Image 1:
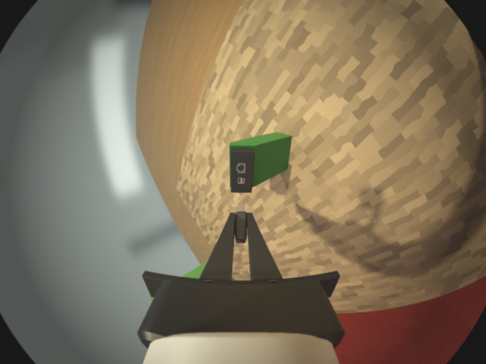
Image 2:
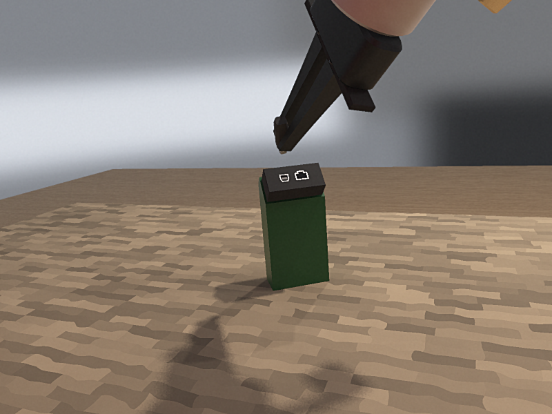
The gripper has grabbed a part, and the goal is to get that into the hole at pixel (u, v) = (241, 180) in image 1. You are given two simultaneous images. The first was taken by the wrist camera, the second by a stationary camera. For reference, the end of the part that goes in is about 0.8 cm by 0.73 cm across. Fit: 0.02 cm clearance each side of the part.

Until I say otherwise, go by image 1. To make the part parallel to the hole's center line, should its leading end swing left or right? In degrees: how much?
0.8° left

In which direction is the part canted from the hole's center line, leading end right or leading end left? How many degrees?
0.8° right

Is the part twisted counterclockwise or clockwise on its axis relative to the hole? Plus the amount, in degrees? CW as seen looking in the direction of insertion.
Hard to tell from this view: somewhere between 4.0° clockwise and 34.0° counterclockwise. A closer look or another angle would help.

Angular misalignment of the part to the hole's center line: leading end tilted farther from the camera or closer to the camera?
closer

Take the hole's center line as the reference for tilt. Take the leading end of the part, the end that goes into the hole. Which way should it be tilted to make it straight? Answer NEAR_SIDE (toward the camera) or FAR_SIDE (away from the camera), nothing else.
FAR_SIDE

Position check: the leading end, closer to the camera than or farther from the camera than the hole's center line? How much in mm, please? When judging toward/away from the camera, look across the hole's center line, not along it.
8.0 mm farther

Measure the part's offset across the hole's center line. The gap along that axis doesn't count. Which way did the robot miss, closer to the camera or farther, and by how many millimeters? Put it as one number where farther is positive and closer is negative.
+8.0 mm
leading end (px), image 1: [241, 206]
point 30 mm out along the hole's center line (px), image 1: [241, 192]
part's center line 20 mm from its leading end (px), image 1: [241, 220]
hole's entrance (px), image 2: [284, 177]
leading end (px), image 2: [283, 151]
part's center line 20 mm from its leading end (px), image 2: [282, 138]
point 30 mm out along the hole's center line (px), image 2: [288, 162]
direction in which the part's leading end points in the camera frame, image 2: [0.06, 0.50, 0.87]
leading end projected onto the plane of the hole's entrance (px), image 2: [277, 178]
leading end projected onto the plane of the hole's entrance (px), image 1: [241, 185]
